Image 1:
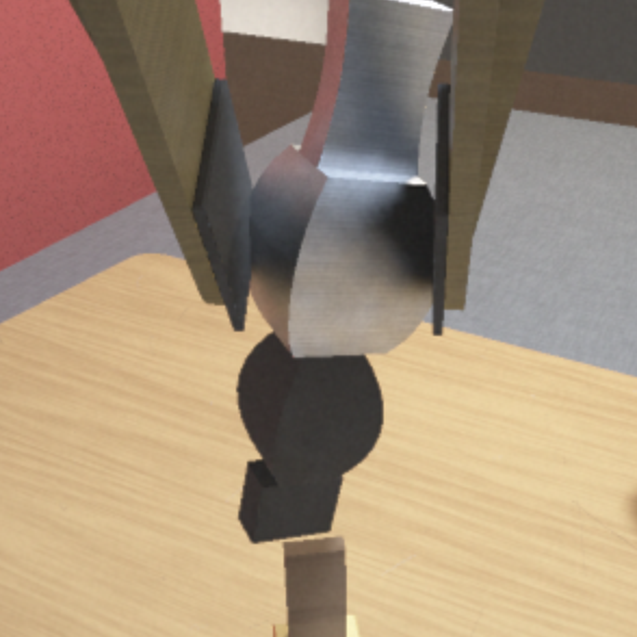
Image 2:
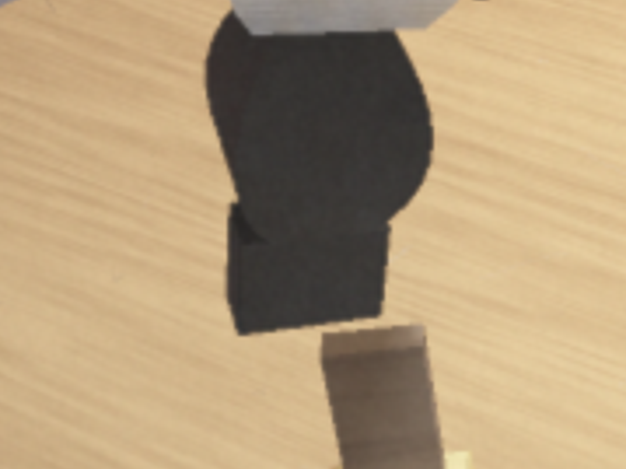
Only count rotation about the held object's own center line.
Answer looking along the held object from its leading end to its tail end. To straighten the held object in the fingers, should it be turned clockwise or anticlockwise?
Anticlockwise
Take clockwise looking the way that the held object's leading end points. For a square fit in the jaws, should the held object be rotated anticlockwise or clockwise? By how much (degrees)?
30 degrees clockwise
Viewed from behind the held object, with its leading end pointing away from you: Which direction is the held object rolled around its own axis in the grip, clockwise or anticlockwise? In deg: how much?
30 degrees anticlockwise
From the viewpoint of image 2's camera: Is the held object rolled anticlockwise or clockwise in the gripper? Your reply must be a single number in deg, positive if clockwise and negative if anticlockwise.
-30
